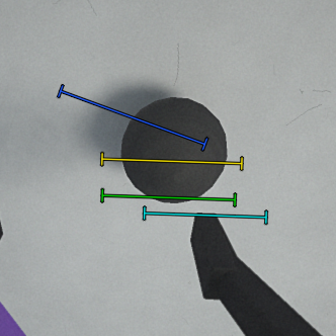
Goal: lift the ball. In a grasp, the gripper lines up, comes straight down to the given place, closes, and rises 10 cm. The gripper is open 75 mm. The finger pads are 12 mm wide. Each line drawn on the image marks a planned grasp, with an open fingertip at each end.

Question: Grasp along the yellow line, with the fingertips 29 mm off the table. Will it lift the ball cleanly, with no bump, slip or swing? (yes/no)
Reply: yes
